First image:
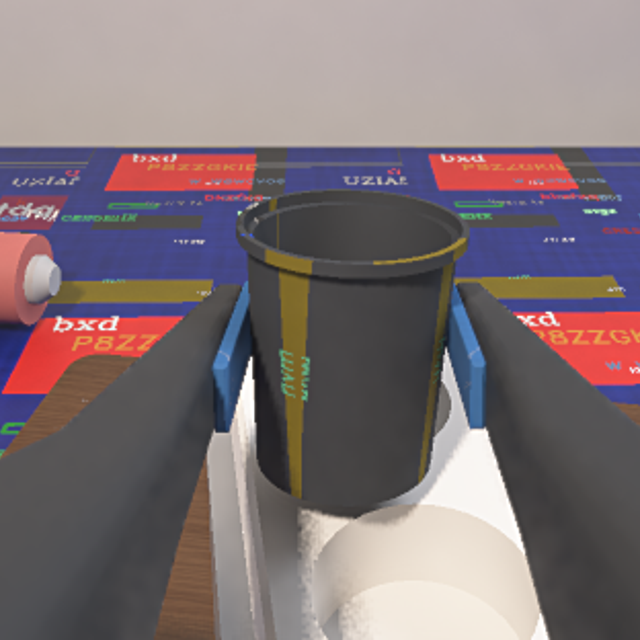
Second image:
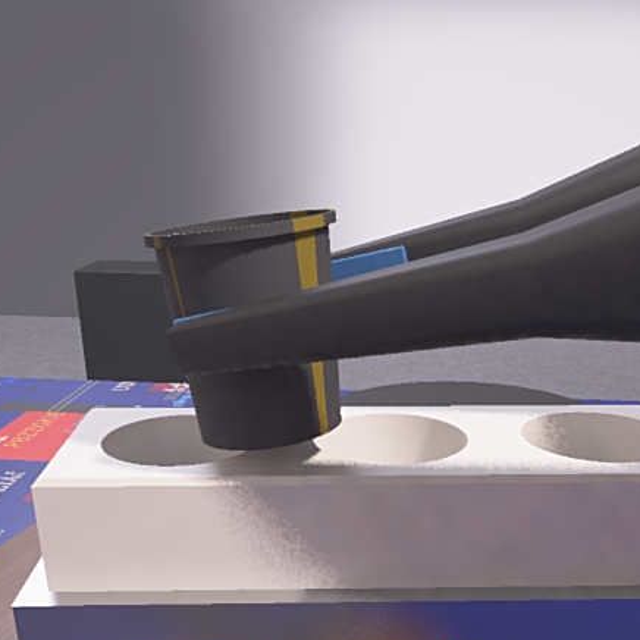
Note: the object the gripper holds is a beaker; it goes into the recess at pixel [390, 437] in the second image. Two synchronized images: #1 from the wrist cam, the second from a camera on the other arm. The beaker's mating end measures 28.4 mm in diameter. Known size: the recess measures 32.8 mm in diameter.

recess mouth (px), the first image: (424, 585)
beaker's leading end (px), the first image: (344, 453)
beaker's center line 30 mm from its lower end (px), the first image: (350, 281)
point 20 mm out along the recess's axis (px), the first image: (431, 472)
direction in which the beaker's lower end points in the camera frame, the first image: [-0.04, 0.97, 0.24]
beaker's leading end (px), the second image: (272, 427)
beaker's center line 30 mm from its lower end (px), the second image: (248, 275)
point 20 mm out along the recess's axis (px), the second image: (392, 343)
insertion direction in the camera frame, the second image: [0.00, 0.90, 0.43]
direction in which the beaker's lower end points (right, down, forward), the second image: [0.12, 0.92, 0.38]
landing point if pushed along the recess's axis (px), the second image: (272, 449)
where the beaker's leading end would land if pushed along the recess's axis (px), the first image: (343, 476)
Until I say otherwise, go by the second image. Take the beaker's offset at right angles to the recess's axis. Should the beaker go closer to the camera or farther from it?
Farther
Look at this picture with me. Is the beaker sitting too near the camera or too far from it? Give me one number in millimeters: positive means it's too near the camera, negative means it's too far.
+8 mm
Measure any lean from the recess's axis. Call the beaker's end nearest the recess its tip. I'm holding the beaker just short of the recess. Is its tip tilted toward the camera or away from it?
Toward the camera.
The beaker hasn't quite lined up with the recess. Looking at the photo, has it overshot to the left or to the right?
It has overshot to the left.
